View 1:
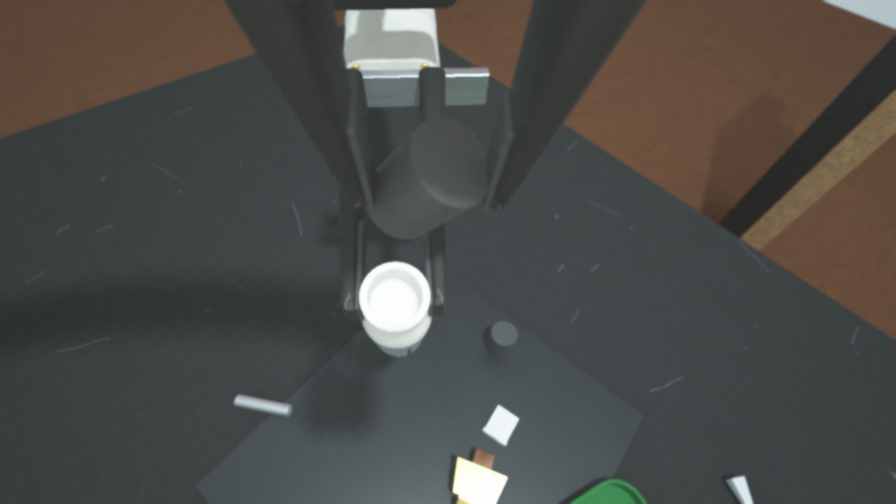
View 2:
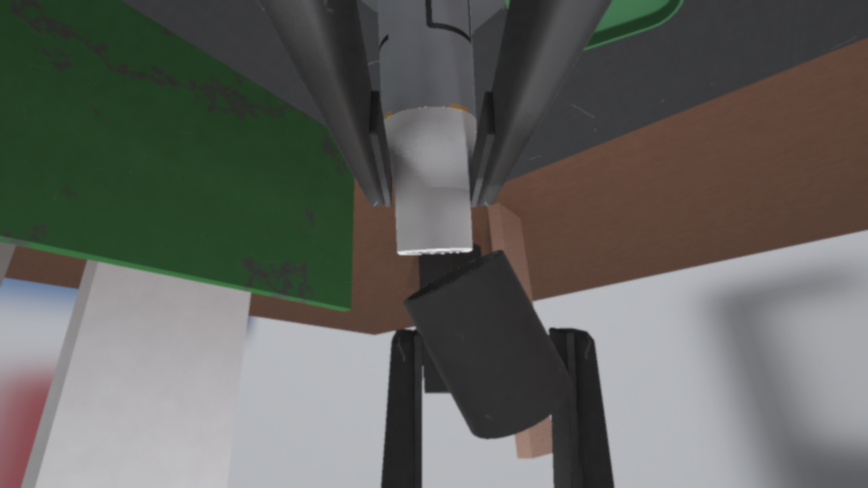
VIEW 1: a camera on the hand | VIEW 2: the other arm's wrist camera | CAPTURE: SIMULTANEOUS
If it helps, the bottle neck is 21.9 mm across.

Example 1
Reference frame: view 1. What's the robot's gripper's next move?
Swing the held cap's tail end 25° to the left and 2° away from the viewer, pivoting on its leading end. Shift the held cap 0.0033 m to the left and 0.0290 m toward the viewer. Then slide it straight on.
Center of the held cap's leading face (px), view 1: (401, 202)
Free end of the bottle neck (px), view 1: (395, 295)
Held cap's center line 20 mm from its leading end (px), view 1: (431, 178)
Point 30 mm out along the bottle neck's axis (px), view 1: (392, 274)
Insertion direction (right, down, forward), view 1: [-0.10, 0.28, 0.96]
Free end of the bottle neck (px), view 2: (434, 252)
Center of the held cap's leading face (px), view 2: (452, 275)
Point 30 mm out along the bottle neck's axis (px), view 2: (439, 356)
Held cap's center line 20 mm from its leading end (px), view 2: (494, 355)
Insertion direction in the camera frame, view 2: [-0.04, -1.00, 0.06]
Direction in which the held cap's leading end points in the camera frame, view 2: [-0.47, -0.88, 0.01]
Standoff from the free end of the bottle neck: 0.0063 m
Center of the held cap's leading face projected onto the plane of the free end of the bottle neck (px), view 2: (450, 246)
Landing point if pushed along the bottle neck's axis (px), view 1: (401, 209)
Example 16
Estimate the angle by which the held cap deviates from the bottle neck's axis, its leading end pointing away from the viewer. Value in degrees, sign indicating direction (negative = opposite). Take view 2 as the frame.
-3
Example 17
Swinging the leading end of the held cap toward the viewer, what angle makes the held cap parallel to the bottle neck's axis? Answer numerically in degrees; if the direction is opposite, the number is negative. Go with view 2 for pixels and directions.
-3
